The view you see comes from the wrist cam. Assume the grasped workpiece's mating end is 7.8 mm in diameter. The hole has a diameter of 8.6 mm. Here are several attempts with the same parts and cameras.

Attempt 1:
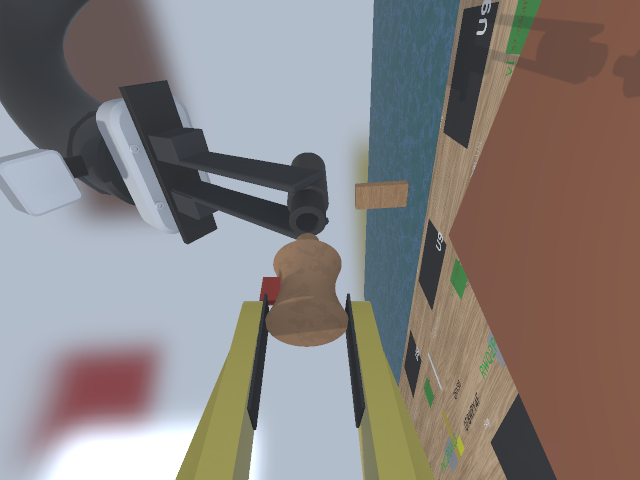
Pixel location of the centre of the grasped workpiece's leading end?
[307, 241]

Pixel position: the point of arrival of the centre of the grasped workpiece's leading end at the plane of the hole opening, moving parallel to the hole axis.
[307, 222]

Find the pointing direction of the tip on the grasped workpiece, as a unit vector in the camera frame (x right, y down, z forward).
[-0.03, -0.63, 0.78]

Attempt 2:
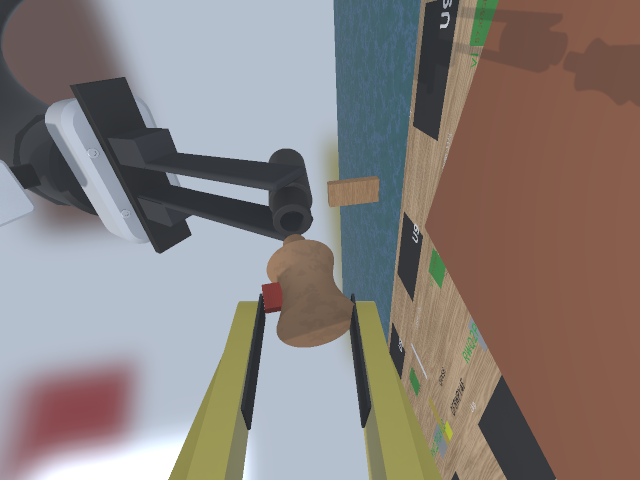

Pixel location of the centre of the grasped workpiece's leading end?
[294, 243]

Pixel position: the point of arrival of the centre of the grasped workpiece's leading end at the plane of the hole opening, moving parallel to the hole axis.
[292, 230]

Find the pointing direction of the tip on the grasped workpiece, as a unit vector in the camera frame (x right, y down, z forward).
[-0.24, -0.61, 0.75]

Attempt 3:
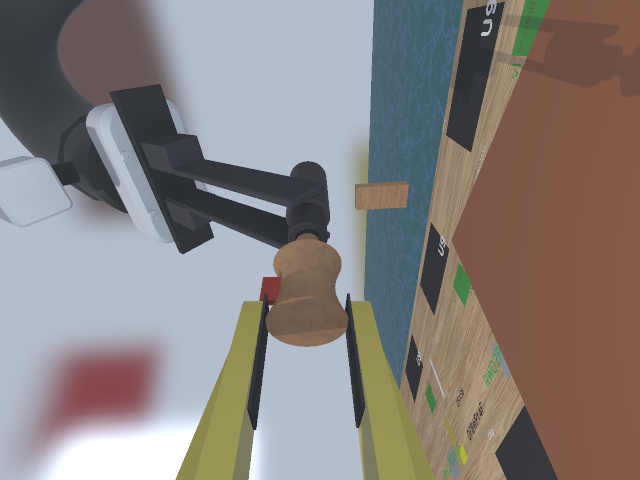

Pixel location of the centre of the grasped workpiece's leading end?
[307, 241]

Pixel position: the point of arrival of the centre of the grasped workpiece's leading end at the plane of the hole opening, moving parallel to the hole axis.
[307, 239]

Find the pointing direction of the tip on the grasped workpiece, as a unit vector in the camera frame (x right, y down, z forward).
[-0.03, -0.63, 0.78]

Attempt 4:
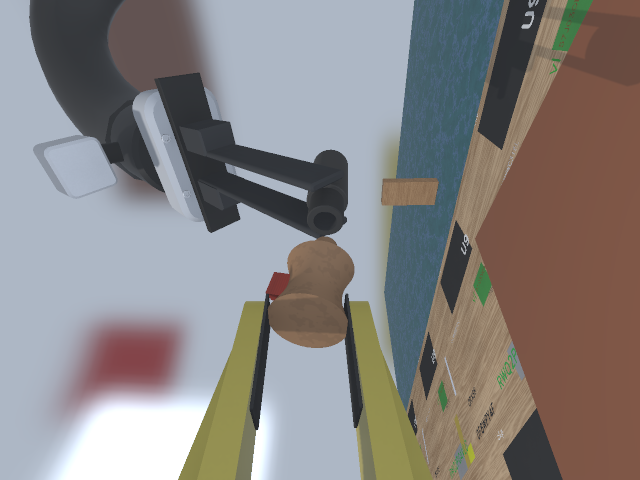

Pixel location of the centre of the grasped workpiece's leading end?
[325, 245]

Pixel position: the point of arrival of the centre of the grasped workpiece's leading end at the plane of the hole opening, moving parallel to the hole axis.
[327, 223]

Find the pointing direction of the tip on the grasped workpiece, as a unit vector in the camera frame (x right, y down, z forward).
[0.16, -0.58, 0.80]

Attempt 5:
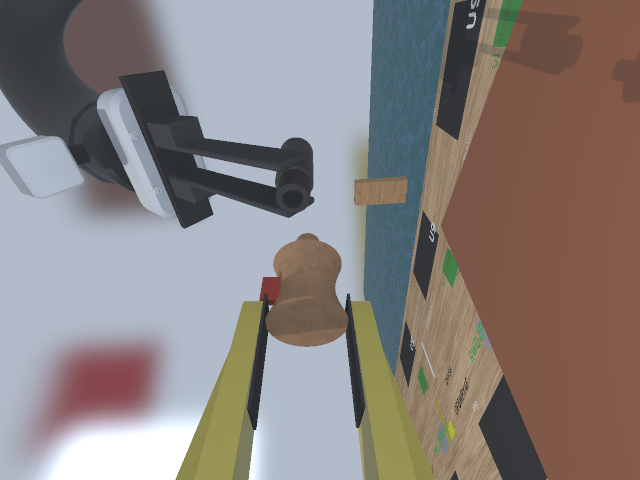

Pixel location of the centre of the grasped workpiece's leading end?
[307, 241]

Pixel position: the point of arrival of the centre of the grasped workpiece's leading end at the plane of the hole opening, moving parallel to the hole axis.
[307, 201]

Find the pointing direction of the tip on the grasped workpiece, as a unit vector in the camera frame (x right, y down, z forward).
[-0.03, -0.63, 0.78]

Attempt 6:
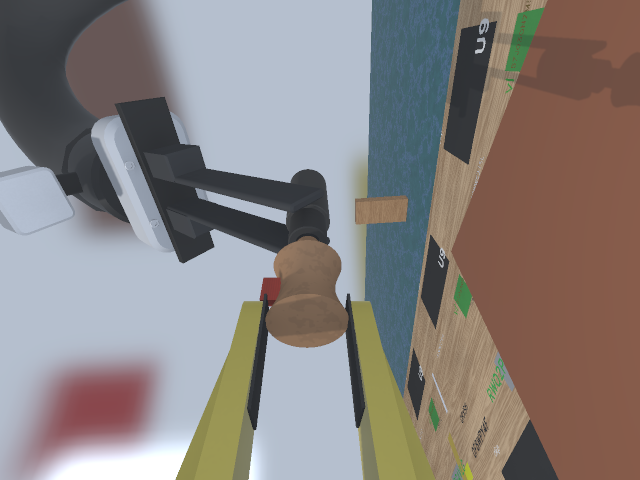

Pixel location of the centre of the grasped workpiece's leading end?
[307, 244]

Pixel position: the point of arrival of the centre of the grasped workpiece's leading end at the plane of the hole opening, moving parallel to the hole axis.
[307, 242]

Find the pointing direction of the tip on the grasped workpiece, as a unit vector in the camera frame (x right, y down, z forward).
[-0.03, -0.59, 0.81]

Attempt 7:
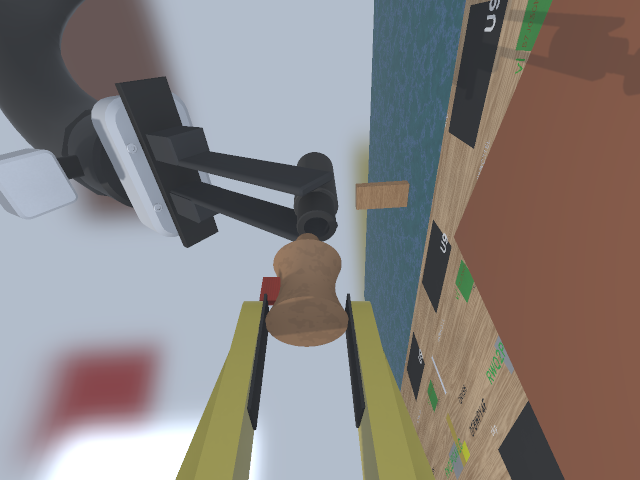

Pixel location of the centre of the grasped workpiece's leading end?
[307, 241]

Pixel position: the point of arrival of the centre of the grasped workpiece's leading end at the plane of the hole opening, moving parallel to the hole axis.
[307, 235]

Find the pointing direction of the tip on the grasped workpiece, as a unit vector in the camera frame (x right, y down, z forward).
[-0.03, -0.63, 0.78]

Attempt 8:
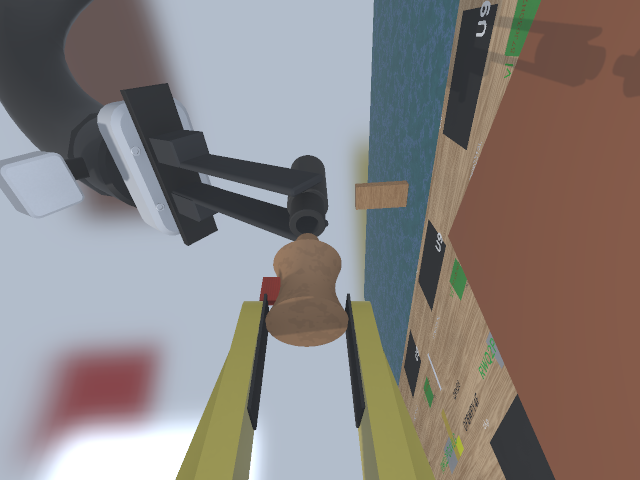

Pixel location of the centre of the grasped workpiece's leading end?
[307, 241]

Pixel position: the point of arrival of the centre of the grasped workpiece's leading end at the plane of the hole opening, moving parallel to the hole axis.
[307, 222]

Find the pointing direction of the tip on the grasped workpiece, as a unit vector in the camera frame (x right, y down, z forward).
[-0.03, -0.63, 0.78]
